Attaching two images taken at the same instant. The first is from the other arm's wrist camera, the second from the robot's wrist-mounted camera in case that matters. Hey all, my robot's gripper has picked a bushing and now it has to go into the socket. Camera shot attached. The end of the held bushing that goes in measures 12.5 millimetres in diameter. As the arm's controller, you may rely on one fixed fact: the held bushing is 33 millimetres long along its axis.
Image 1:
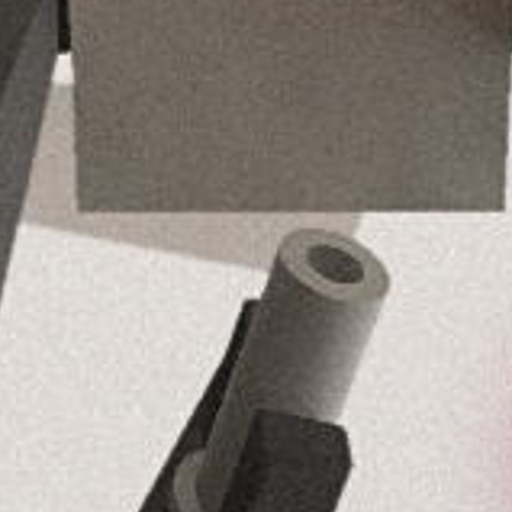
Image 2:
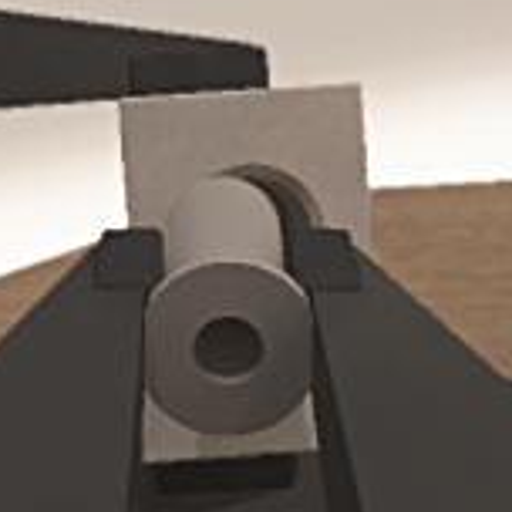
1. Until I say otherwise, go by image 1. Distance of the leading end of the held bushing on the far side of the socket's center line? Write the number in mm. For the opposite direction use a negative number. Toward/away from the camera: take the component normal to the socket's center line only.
-4
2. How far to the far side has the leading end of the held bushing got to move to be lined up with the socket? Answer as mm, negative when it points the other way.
+4
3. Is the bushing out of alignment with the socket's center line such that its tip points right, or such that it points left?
right
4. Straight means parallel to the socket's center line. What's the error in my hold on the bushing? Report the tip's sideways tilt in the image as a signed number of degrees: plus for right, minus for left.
17°
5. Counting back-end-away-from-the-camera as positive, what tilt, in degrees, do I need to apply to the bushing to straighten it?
4 degrees
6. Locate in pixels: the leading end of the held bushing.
(335, 264)
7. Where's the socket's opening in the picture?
(324, 132)
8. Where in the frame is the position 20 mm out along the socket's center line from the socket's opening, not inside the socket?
(322, 290)
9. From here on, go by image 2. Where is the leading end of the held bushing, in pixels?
(222, 232)
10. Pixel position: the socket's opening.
(253, 236)
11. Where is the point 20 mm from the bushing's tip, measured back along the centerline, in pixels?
(225, 297)
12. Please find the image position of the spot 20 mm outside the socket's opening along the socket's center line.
(266, 240)
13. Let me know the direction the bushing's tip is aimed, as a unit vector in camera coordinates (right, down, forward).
[-0.01, -0.20, 0.98]
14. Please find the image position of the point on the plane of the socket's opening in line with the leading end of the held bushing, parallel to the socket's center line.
(216, 230)
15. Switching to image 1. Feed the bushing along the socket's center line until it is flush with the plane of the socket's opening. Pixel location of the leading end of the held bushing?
(336, 155)
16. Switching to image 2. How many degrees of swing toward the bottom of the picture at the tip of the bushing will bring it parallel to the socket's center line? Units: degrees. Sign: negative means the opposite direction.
+18
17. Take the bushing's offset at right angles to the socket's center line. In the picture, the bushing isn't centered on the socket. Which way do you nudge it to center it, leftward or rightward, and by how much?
Rightward, 4 mm
